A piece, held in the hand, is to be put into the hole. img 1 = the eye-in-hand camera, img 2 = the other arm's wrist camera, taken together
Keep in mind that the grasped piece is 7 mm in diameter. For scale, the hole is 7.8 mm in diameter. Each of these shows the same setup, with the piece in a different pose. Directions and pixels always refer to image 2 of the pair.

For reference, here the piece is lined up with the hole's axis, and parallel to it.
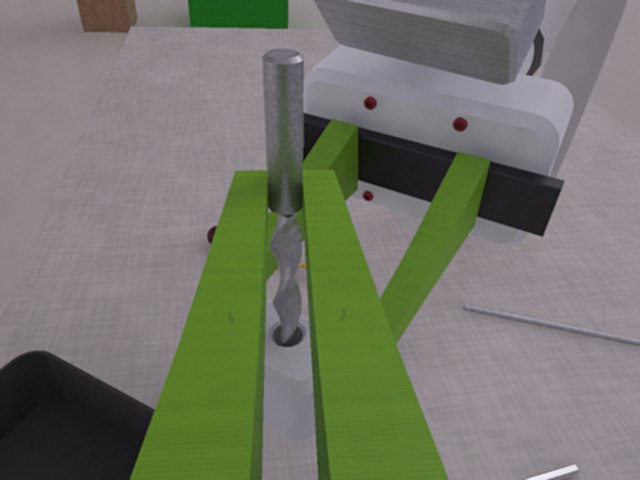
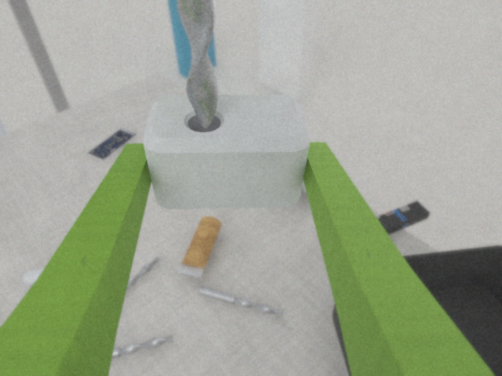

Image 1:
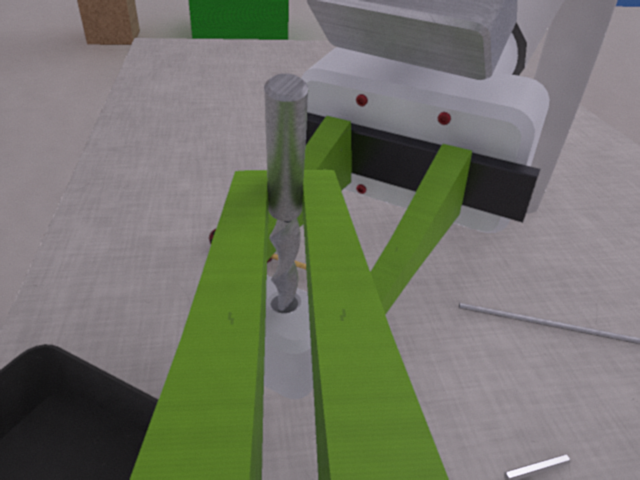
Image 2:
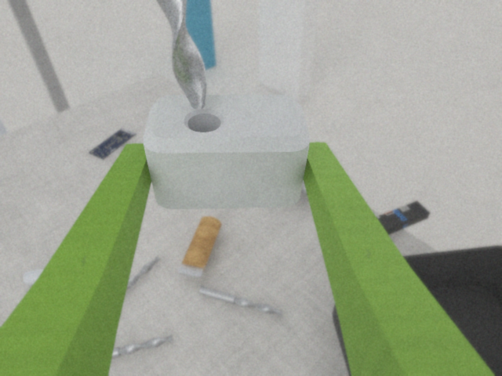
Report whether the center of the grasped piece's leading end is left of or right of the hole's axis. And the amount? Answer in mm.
Left, 1.2 mm

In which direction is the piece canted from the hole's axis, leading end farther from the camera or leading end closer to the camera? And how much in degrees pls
Closer, 15°

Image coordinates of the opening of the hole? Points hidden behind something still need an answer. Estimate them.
(204, 120)

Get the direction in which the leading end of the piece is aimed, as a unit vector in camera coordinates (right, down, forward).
[0.16, 0.84, 0.52]
